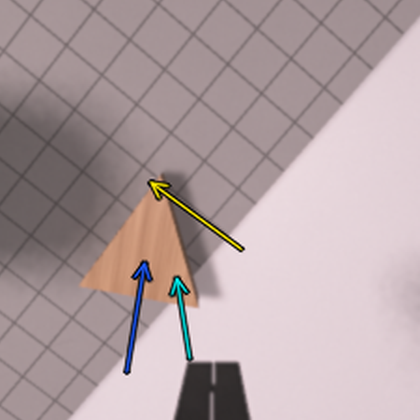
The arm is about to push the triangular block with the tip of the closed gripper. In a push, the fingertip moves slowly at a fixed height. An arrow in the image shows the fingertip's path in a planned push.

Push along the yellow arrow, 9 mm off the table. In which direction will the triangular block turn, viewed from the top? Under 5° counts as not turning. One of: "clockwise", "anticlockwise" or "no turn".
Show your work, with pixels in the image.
The push goes from (241, 249) to (151, 183).
In the image, it goes mostly left.
The center of mass is at (147, 253).
The push's line passes above the center of mass.
Pushing left, above the center of mass, turns it counterclockwise.
Answer: anticlockwise
